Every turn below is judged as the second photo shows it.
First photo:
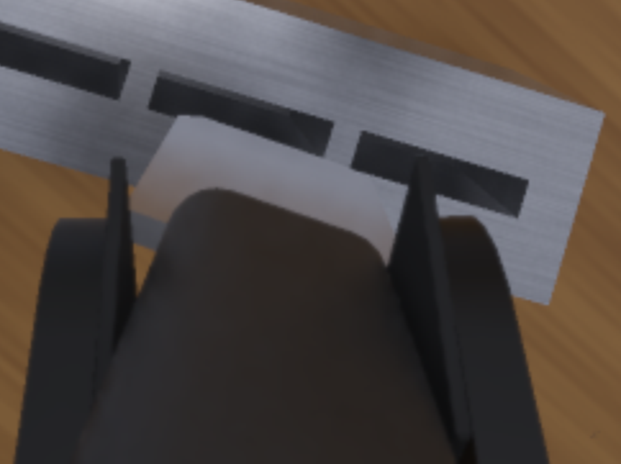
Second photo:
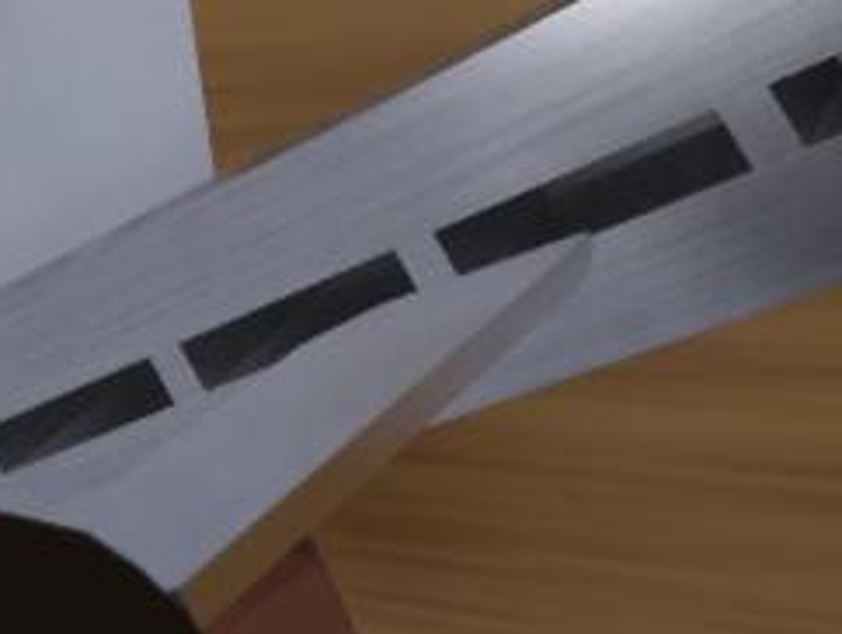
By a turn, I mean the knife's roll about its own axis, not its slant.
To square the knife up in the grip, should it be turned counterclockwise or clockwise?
Counterclockwise
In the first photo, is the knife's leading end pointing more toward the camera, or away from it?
Away
